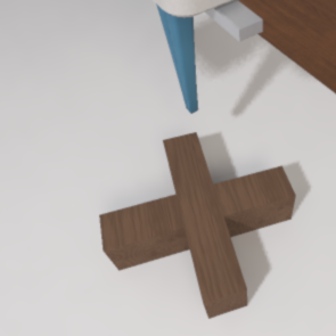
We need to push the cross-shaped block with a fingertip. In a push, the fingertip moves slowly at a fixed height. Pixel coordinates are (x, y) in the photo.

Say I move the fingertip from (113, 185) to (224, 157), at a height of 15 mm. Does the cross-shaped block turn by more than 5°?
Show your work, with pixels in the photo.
In the photo, it goes mostly right.
The center of mass is at (202, 217).
The push's line passes above the center of mass.
Pushing right, above the center of mass, turns it clockwise.
Answer: Yes.
